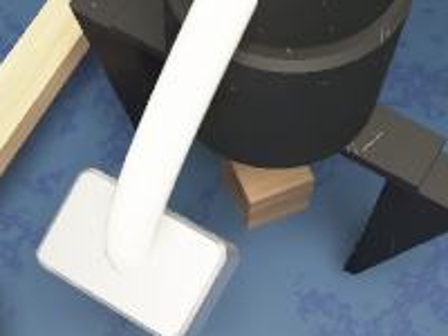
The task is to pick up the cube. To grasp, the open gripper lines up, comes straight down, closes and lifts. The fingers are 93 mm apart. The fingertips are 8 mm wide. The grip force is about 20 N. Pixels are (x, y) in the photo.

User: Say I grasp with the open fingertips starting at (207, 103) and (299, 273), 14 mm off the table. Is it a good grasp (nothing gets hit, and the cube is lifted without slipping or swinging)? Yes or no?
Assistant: Yes
